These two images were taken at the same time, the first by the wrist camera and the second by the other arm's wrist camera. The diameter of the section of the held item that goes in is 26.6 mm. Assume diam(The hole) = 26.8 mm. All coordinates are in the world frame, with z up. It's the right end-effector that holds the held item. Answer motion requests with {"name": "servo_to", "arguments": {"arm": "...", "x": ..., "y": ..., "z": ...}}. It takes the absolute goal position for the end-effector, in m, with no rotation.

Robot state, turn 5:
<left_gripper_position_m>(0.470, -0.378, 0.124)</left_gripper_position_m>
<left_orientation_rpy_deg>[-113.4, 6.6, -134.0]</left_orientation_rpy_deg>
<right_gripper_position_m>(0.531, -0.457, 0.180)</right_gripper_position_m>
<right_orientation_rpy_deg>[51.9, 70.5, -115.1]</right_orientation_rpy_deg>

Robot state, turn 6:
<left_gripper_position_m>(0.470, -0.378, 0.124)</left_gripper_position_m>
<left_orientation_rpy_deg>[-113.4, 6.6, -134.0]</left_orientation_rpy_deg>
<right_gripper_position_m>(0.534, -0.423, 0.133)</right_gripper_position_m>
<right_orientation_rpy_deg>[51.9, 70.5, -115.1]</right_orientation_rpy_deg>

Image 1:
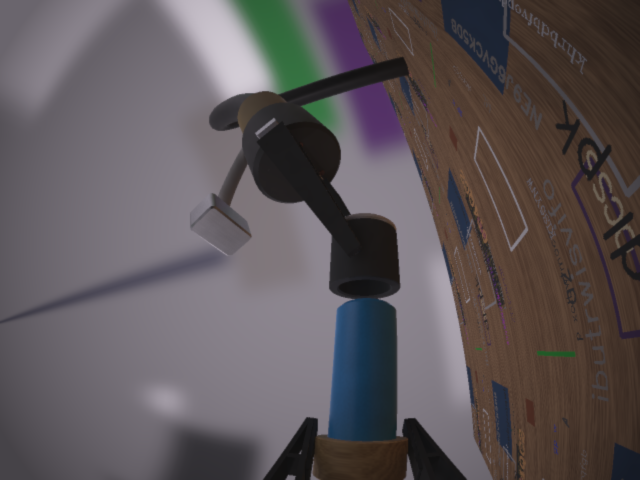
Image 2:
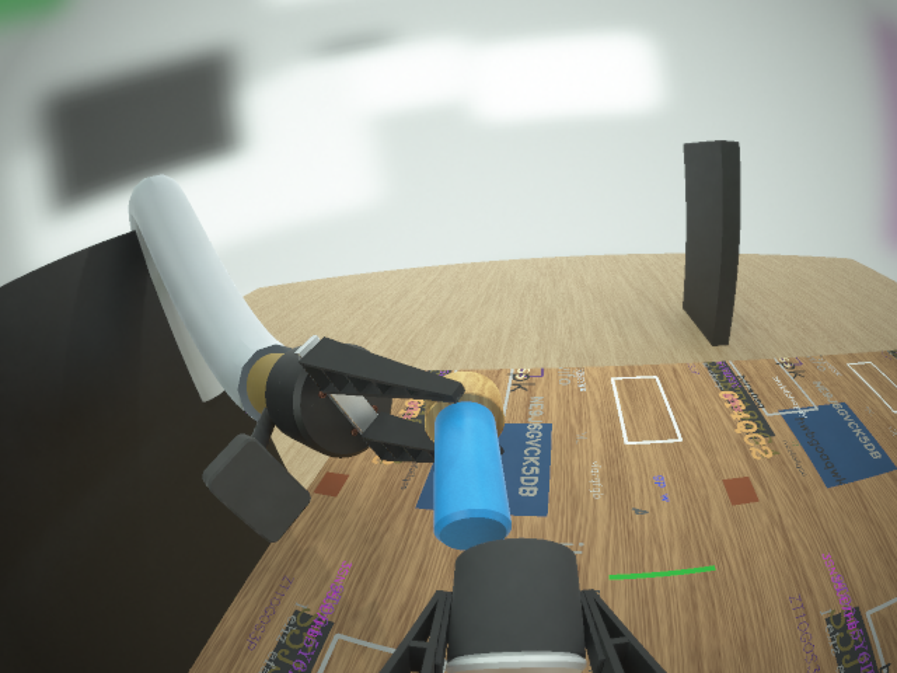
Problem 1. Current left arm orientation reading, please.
[-113.4, 6.6, -134.0]
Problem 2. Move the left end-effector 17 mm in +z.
{"name": "servo_to", "arguments": {"arm": "left", "x": 0.470, "y": -0.378, "z": 0.141}}
